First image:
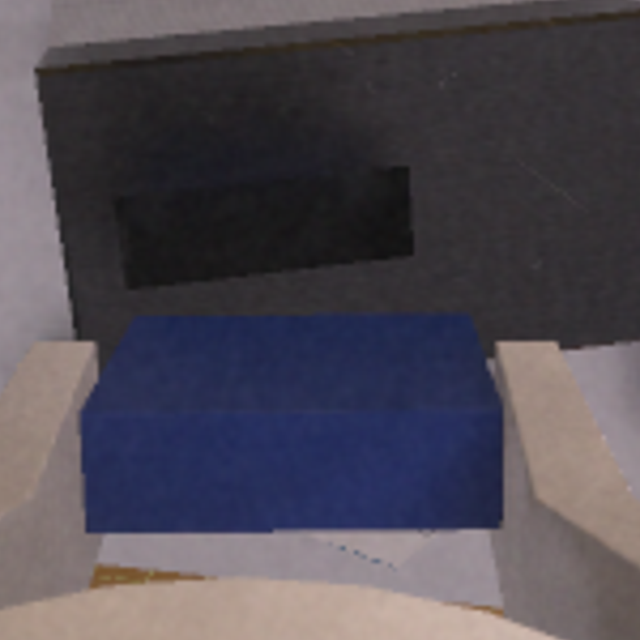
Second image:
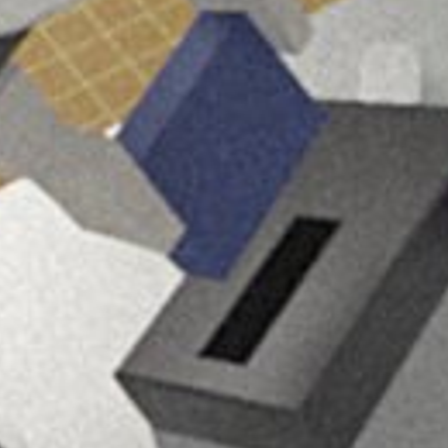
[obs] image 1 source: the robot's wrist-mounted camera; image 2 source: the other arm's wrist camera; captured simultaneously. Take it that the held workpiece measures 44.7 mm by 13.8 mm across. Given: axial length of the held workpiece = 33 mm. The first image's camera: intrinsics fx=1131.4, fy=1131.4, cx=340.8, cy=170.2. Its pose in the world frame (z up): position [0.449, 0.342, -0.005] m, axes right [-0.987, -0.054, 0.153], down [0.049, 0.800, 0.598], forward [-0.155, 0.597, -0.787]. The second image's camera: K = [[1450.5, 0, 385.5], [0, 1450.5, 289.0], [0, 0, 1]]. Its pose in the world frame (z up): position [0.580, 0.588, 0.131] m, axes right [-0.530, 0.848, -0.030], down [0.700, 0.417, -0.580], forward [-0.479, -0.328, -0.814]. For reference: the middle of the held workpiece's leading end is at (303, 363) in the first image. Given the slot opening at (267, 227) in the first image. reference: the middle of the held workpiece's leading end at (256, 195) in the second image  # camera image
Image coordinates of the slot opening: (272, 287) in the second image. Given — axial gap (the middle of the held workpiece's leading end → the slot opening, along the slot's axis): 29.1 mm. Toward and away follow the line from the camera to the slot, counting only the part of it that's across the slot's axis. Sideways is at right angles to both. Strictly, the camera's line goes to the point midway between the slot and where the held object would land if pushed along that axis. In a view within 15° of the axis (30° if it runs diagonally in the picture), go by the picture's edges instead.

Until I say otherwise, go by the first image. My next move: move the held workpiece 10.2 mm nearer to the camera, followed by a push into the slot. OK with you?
No. Tilt the held workpiece's back end 7° to the right and 6° further from the camera, pivoting on its leading end. Turn it 4° anticlockwise, as seen from its back end. Then make that move, and guide it straight in.
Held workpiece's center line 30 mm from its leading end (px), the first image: (293, 459)
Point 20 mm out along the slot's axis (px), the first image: (278, 272)
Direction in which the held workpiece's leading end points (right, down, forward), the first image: [0.00, -0.18, 0.98]
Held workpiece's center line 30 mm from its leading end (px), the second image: (175, 102)
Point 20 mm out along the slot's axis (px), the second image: (235, 226)
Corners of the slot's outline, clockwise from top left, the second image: (295, 214), (345, 219), (245, 367), (195, 357)
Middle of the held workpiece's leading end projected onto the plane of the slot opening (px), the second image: (309, 286)
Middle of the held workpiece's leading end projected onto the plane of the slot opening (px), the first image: (284, 286)

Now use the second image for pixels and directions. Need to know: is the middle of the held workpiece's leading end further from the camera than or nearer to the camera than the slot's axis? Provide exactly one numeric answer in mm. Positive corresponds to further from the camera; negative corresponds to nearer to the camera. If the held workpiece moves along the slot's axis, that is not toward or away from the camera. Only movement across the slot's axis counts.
-7.0

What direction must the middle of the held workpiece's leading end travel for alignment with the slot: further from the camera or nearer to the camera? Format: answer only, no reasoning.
Further
